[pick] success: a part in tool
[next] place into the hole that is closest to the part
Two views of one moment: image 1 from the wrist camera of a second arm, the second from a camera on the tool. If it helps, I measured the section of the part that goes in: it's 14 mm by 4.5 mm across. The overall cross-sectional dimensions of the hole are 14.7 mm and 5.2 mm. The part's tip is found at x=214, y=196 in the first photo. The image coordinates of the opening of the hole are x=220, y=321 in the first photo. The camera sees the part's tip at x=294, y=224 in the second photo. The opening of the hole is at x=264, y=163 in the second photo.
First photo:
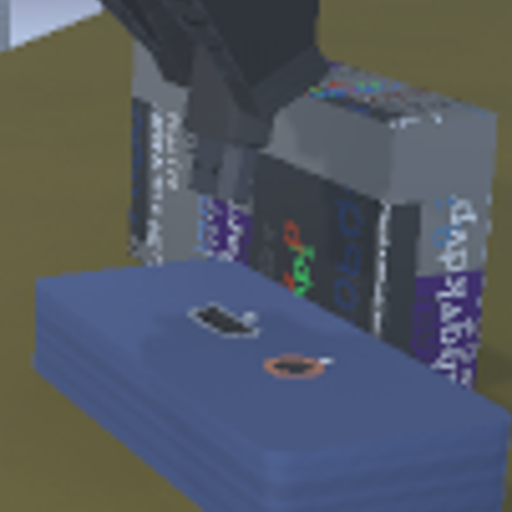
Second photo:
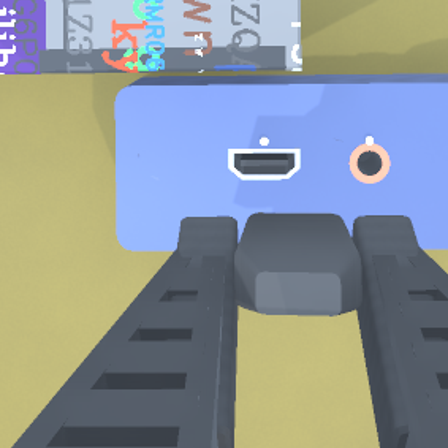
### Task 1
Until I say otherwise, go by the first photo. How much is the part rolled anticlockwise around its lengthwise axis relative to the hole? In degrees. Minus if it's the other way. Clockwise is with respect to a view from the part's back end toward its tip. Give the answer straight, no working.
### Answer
0
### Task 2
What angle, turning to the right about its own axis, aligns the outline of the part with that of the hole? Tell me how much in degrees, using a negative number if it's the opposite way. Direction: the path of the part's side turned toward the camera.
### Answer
0
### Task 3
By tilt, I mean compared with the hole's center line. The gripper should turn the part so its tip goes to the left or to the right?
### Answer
So the tip goes to the right.
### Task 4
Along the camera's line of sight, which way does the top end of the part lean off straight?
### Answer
Away from the camera
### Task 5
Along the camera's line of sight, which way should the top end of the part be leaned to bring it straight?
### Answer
Toward the camera
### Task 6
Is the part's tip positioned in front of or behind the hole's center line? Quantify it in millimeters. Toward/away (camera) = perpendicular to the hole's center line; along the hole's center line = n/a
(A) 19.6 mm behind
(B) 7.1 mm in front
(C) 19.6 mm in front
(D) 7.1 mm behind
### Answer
B
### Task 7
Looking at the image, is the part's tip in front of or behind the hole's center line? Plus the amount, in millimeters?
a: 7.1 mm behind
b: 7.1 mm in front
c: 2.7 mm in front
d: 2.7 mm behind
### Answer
b
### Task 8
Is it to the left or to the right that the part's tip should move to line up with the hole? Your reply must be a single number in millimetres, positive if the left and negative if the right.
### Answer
-1.7
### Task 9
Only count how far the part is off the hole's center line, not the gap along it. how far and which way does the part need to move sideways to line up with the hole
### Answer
1.7 mm right
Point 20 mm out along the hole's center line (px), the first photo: x=225, y=201
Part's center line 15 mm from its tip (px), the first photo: x=231, y=99
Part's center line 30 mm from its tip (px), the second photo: x=297, y=275
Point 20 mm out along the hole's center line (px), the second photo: x=265, y=195
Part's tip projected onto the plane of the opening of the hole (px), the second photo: x=288, y=184
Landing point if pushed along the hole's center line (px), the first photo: x=209, y=334
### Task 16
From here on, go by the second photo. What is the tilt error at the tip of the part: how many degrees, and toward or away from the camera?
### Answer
11° away from the camera
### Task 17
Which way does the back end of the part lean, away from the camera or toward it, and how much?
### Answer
Toward the camera, 11 degrees.
